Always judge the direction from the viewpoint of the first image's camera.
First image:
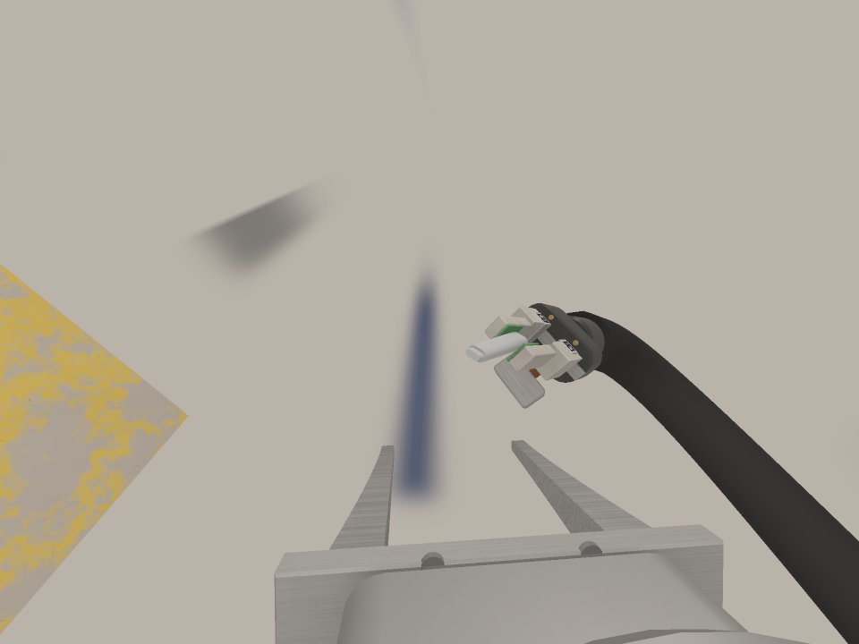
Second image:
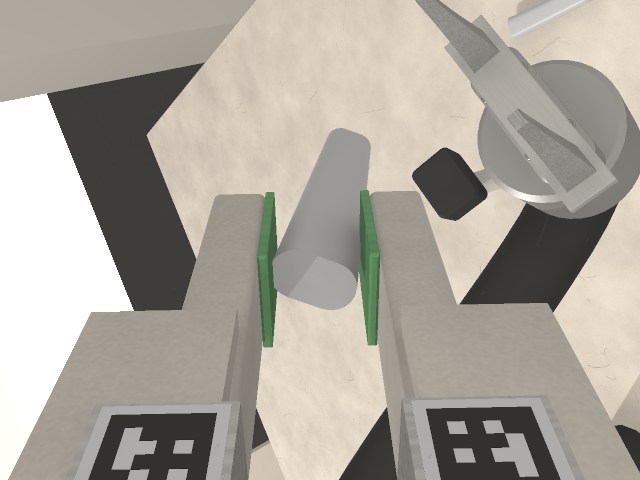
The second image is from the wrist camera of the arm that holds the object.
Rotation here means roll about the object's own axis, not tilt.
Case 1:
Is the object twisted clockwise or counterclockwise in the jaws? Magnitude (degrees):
19 degrees counterclockwise
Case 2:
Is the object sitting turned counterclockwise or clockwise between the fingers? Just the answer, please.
Counterclockwise
